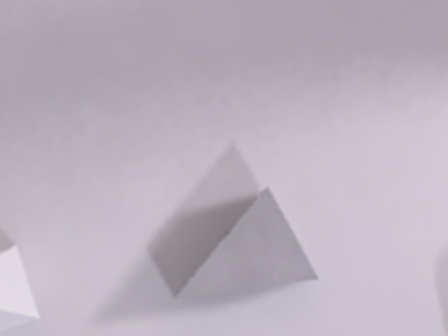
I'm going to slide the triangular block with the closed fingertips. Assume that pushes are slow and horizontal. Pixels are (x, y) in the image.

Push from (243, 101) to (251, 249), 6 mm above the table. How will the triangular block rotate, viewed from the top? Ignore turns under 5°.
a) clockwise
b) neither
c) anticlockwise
a
